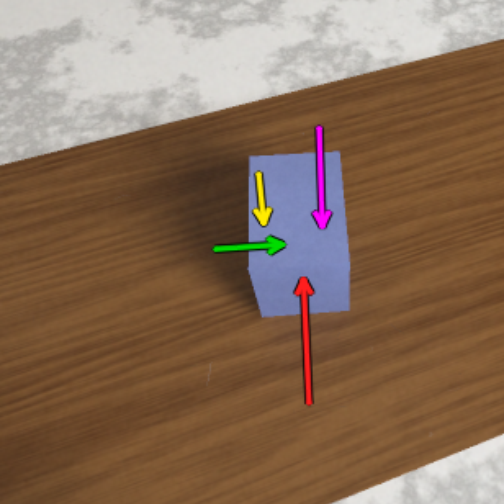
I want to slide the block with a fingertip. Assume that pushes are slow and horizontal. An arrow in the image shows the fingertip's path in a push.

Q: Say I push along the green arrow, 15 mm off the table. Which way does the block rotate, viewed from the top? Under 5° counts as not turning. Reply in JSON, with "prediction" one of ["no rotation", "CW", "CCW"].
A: {"prediction": "no rotation"}
